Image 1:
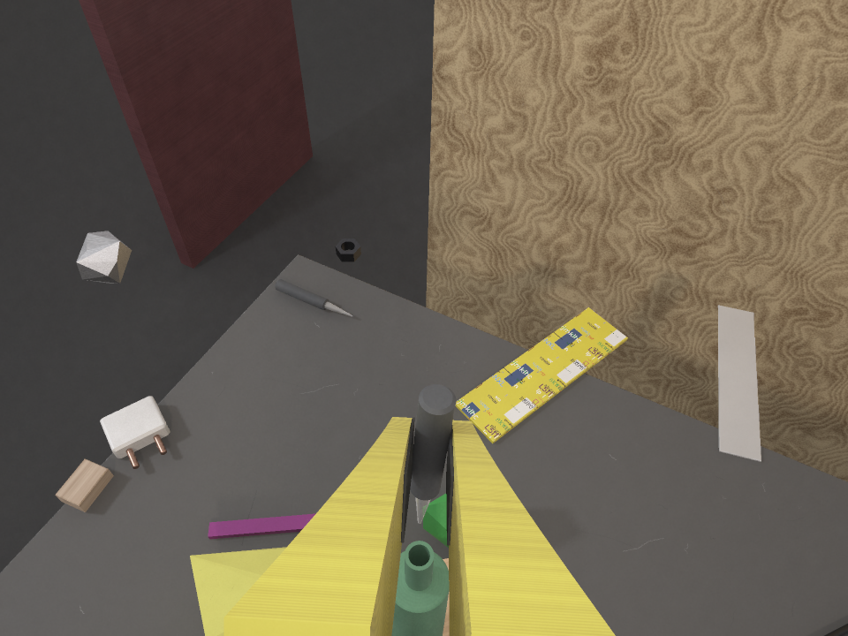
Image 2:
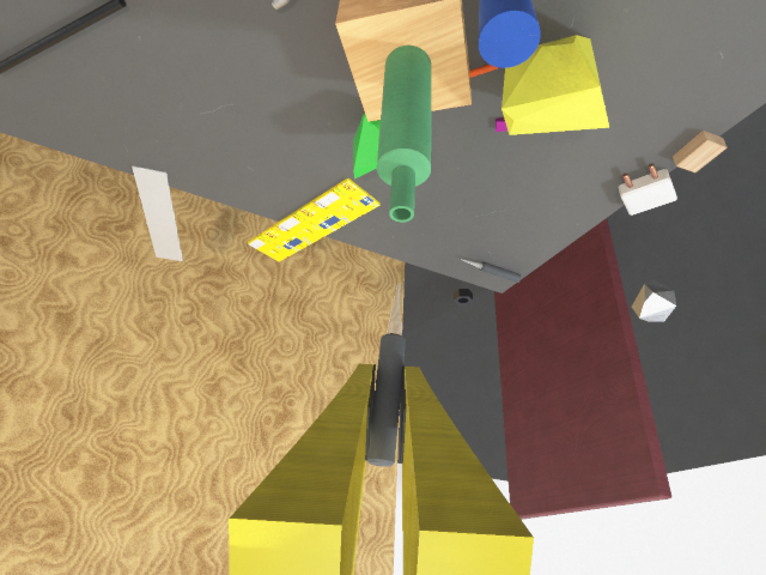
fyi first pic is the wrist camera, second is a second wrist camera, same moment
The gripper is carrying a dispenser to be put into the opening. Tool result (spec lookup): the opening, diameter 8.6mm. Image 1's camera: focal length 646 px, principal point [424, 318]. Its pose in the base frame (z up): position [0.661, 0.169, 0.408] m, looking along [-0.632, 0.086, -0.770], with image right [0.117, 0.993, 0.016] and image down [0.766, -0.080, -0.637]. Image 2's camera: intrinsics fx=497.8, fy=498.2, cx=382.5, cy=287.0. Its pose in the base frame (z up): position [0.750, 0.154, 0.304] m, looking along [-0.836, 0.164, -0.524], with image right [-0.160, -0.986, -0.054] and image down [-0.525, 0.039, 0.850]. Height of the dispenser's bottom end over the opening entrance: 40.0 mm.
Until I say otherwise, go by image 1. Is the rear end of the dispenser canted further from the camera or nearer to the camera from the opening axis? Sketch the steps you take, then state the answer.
Tip at [419, 522]
50 mm back along its center line: [430, 445]
If it were straight, that would be at [421, 453]
The difference has a component of 8.7 px further from the camera
At about 3.14 px/mm, that's 8.7 / 3.14 = 2.8 mm
Its rear end leans asin(2.8 / 50) = 3° that way, so its tip points nearer to the camera
Final answer: further
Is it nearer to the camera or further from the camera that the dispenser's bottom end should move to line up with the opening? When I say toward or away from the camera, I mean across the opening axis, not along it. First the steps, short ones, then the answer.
Image 1: tip at [419, 522], opening at [419, 555]
Image 2: tip at [399, 283], opening at [401, 214]
Let g be the gap along the axis, d the offset away from image 1's camera, and s the offset to the right in image 1
s ≈ -0.2 mm
In image 1 it looks 10.7 mm out along the axis: 0.33 g + 0.94 d = 10.7
In image 2 it looks 28.9 mm out along the axis: 0.77 g + 0.64 d + 0.01 s = 28.9
Solving: g = 39.6 mm, d = -2.5 mm
Final answer: further
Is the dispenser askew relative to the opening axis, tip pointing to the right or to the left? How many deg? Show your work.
Tip at [419, 522]
50 mm back along its center line: [430, 445]
If it were straight, that would be at [421, 453]
The difference has a component of 9.2 px to the right
At about 3.49 px/mm, that's 9.2 / 3.49 = 2.6 mm
Its rear end leans asin(2.6 / 50) = 3° that way, so its tip points to the left
Final answer: left, 3 degrees
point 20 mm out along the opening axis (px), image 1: [419, 536]
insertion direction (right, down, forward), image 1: [-0.02, 0.64, 0.77]
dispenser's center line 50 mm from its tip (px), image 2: [387, 399]
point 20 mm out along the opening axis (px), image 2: [400, 248]
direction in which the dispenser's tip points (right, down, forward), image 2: [0.11, -0.87, 0.47]
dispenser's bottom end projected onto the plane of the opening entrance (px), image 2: [402, 210]
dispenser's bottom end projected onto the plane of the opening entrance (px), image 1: [418, 562]
